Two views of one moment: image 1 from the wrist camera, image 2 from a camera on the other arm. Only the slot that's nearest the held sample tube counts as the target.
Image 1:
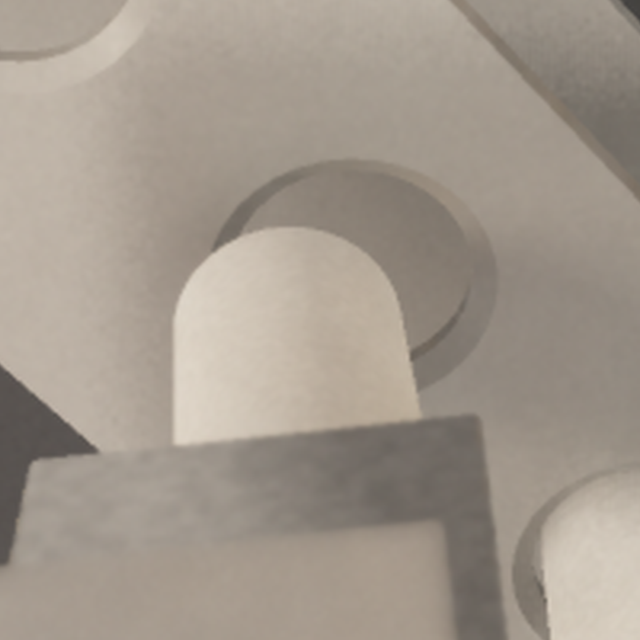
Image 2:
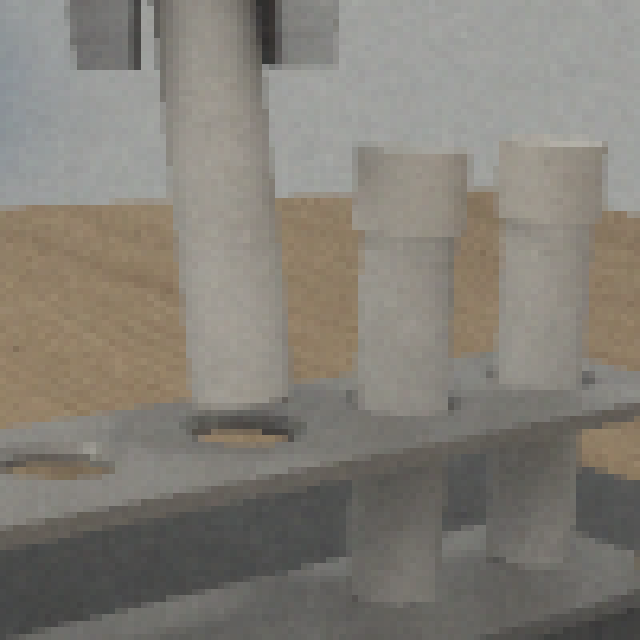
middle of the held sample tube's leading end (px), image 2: (243, 402)
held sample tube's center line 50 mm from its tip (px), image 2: (210, 65)
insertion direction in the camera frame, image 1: [0.01, -0.56, 0.83]
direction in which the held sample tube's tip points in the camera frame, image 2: [0.09, 0.99, 0.10]

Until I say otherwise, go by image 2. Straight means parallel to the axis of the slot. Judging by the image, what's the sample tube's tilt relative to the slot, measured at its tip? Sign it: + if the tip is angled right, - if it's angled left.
7°

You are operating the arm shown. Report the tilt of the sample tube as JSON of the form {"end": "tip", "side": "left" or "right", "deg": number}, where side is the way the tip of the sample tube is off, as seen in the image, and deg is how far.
{"end": "tip", "side": "right", "deg": 7}

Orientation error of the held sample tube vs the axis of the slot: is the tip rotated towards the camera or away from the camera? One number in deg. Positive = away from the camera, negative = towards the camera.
-4
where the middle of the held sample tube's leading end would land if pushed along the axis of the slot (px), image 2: (242, 434)

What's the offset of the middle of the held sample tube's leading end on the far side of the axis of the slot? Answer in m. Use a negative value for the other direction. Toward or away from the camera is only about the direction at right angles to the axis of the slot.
-0.004
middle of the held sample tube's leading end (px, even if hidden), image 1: (287, 325)
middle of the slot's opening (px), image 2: (243, 427)
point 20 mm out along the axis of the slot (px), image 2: (247, 297)

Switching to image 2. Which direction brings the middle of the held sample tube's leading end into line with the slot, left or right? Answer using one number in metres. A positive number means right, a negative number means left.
0.000
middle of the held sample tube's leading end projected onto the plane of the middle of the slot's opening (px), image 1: (288, 286)
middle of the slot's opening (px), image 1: (352, 286)
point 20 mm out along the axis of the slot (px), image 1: (354, 458)

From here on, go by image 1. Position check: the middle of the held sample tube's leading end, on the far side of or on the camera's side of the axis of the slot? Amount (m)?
0.000 m
